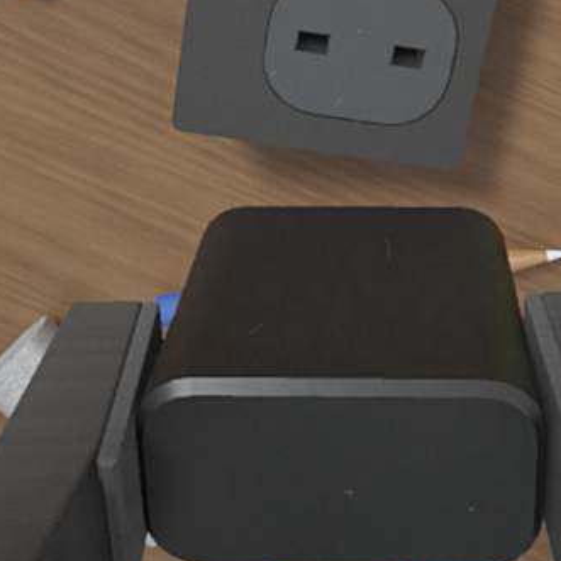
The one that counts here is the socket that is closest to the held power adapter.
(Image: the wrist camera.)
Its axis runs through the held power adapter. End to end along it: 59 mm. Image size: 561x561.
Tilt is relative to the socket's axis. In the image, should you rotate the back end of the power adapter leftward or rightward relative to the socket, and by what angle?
Rightward, 4°

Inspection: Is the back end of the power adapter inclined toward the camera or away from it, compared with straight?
The back end is inclined 2° toward the camera.

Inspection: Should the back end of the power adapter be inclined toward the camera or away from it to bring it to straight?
The back end should be inclined 2° away from the camera.

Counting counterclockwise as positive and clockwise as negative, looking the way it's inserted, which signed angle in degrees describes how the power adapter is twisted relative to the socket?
11°

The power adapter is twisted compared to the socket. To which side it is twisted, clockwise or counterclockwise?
Counterclockwise

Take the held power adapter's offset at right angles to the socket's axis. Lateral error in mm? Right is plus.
-4.4 mm

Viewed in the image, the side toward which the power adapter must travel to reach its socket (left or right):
Right
